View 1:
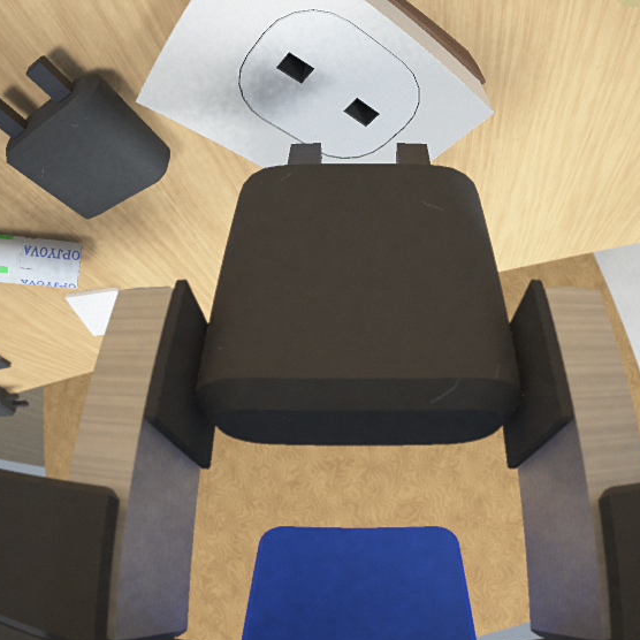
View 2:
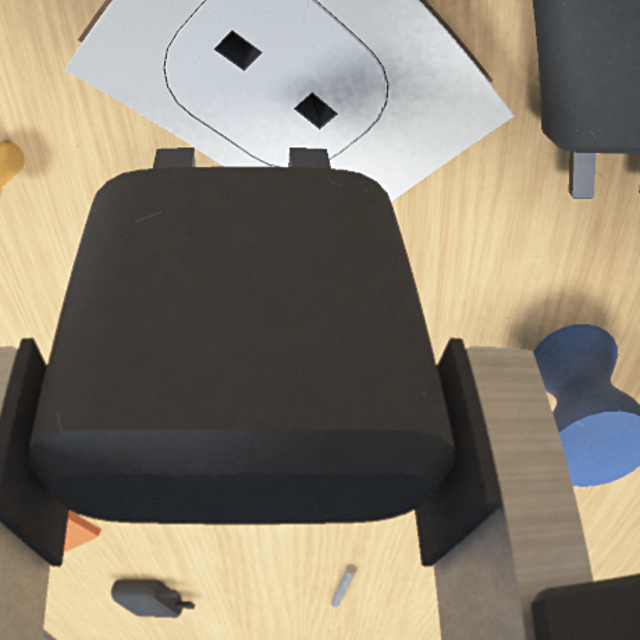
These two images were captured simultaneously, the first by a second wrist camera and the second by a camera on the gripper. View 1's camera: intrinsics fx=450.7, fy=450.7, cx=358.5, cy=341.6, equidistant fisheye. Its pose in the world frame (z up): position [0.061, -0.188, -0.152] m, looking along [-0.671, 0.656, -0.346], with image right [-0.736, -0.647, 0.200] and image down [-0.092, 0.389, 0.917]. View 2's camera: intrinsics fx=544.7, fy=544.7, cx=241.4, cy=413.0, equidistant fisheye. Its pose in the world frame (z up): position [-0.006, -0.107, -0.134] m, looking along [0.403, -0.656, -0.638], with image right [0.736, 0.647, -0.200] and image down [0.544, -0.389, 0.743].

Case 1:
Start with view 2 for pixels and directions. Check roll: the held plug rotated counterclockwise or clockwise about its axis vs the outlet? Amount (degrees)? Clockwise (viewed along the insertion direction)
counterclockwise, 40°
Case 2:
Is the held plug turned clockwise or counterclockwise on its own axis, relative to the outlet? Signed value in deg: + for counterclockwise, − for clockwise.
40
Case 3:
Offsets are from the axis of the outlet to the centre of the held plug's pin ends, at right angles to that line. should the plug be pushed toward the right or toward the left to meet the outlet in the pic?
toward the right
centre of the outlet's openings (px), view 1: (329, 90)
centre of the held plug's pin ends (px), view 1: (358, 148)
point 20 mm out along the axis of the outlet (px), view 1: (325, 129)
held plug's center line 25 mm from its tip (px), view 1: (358, 230)
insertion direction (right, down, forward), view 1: [0.00, -0.86, 0.51]
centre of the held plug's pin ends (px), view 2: (241, 154)
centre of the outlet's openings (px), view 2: (278, 81)
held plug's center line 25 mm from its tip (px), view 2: (241, 252)
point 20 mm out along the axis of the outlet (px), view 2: (284, 125)
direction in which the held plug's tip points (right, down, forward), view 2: [0.00, -0.86, 0.51]
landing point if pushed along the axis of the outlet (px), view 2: (241, 84)
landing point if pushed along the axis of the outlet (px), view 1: (358, 87)
